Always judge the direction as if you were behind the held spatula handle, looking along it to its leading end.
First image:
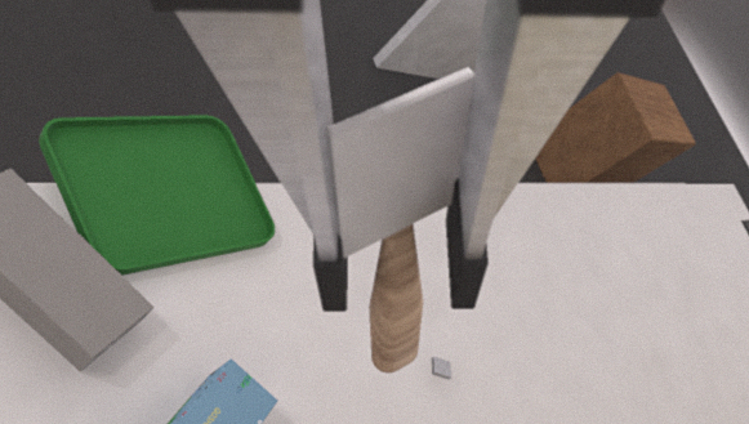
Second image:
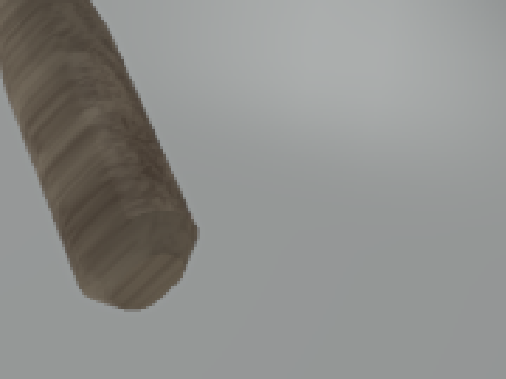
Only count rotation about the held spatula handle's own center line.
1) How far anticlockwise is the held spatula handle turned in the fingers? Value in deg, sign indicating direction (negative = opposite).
30
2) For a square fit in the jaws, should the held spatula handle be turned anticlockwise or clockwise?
clockwise
